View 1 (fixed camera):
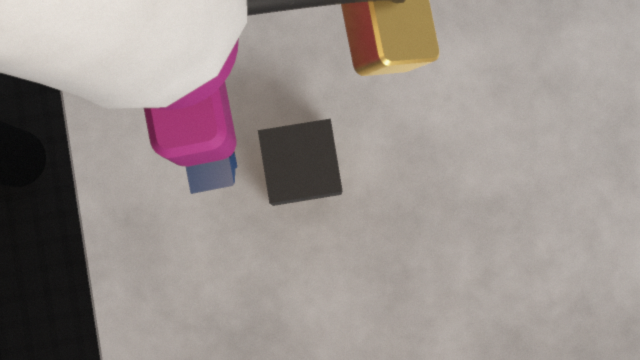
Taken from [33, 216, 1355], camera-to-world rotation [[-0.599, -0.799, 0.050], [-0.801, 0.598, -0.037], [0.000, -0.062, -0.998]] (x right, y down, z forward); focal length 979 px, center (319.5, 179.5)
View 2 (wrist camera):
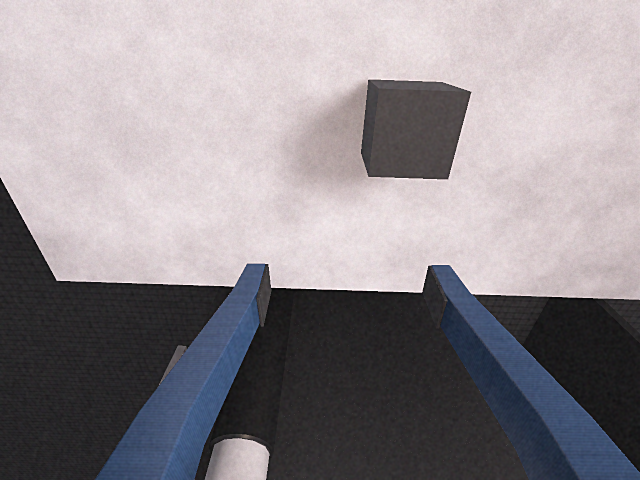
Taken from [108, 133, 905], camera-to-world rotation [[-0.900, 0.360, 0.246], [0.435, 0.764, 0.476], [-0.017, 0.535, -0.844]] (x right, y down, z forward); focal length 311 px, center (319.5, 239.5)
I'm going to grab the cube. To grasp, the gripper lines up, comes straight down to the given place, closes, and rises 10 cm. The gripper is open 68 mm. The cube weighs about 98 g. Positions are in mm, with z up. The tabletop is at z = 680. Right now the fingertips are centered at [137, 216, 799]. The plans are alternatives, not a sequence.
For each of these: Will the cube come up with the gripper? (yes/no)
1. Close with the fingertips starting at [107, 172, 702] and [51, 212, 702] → yes
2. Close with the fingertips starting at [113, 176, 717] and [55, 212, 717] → yes
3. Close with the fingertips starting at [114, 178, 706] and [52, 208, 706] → yes
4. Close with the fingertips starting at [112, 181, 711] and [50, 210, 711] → yes
